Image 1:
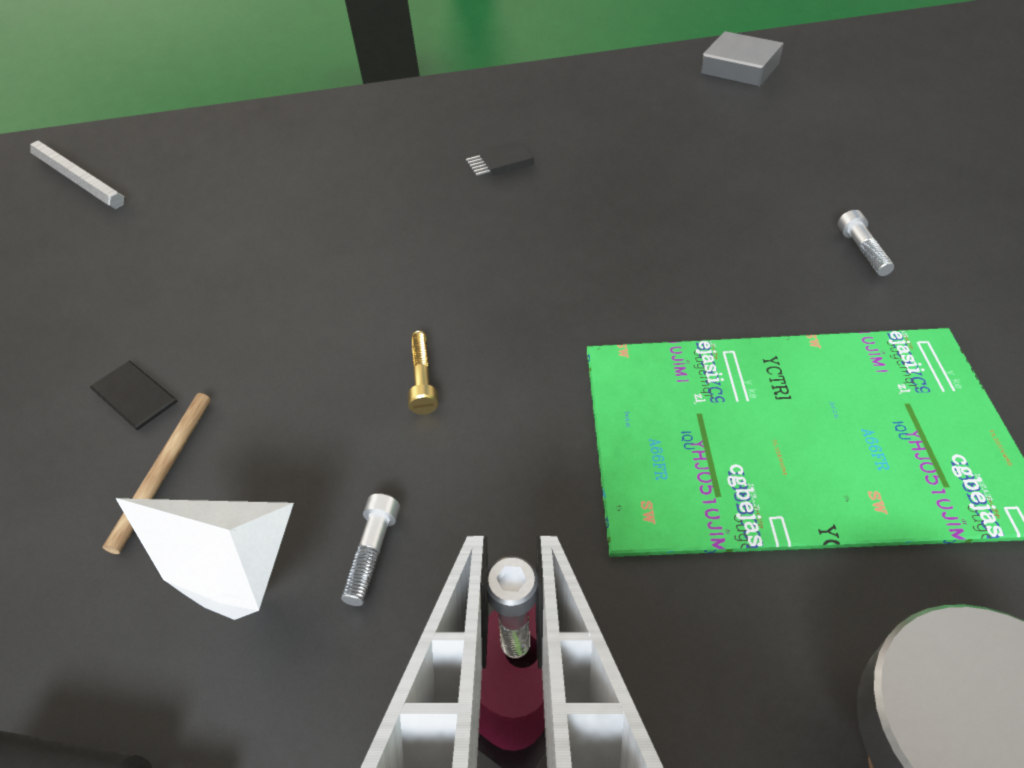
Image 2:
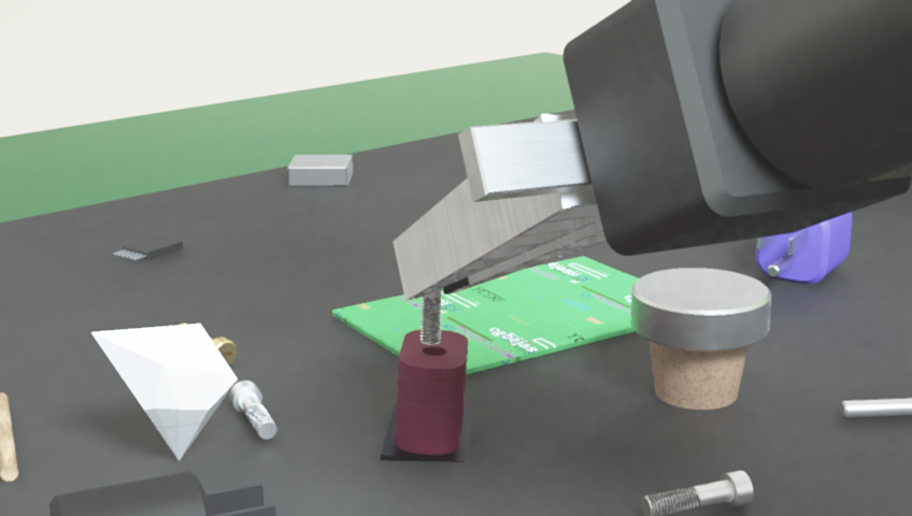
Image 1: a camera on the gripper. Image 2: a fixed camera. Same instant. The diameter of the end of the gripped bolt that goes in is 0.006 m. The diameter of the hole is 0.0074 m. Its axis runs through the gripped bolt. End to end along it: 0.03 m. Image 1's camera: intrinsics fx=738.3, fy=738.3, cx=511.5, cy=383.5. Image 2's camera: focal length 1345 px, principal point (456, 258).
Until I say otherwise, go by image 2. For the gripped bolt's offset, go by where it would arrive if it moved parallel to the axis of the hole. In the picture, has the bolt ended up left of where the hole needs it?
Yes
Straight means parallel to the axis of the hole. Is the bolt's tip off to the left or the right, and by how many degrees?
The right, 2°
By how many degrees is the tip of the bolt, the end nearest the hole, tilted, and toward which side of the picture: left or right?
2° to the right
